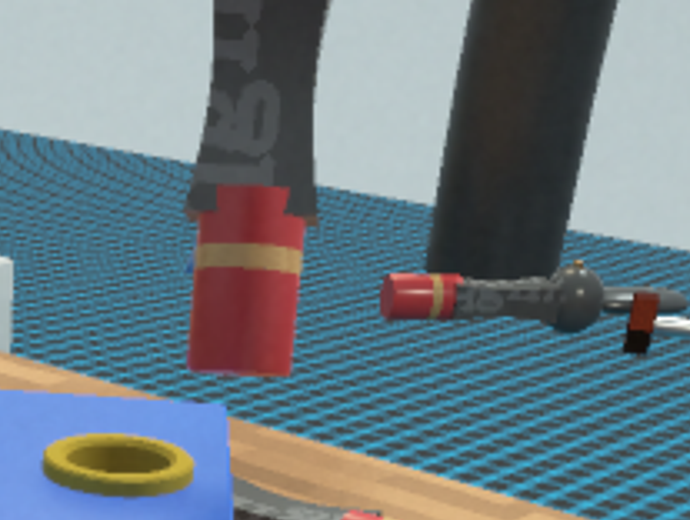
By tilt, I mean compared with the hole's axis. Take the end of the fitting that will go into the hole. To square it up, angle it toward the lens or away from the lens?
Away from the lens
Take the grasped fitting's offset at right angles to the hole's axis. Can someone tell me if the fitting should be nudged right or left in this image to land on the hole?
It should be nudged left.
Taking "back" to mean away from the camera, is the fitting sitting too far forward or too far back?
too far back
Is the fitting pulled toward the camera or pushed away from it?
pushed
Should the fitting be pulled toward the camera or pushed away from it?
pulled
